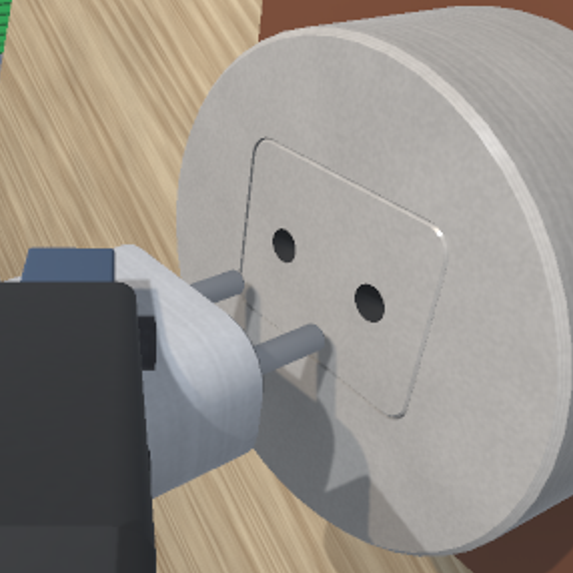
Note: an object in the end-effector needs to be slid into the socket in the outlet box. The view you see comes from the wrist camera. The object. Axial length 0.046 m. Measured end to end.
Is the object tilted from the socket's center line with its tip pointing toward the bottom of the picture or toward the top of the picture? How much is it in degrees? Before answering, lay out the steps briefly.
Tip at (275, 306)
20 mm back along its center line: (175, 345)
If it were straight, that would be at (171, 340)
The difference has a component of 5.5 px toward the bottom of the picture
At about 6.6 px/mm, that's 5.5 / 6.6 = 0.8 mm
Its rear end leans asin(0.8 / 20) = 2° that way, so its tip points toward the top of the picture
Answer: Up, 2 degrees
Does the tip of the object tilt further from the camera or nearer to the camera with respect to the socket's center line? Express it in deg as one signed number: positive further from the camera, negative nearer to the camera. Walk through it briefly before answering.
If it were straight, the object would be seen about 55° from end-on
It's seen about 53° from end-on
Its rear end leans 55 - 53 = 2° nearer to the camera, so its tip points further from the camera
Answer: +2
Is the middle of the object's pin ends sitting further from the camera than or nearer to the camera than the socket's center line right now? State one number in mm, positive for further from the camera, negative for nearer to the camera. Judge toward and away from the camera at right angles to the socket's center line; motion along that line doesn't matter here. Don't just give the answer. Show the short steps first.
Tip at (275, 306), socket at (324, 272)
Gap along the axis ≈ 2.7 mm
Pushed straight in, it lands at (288, 302)
Its miss has a component of 43.5 px further from the camera
Scale that way ≈ 3.94 px/mm
Offset = 43.5 / 3.94 = 11.0 mm
Answer: +11.0
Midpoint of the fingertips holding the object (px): (75, 364)
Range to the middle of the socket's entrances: 11.9 cm
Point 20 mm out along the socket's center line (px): (215, 306)
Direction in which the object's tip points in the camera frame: [0.85, -0.28, 0.44]
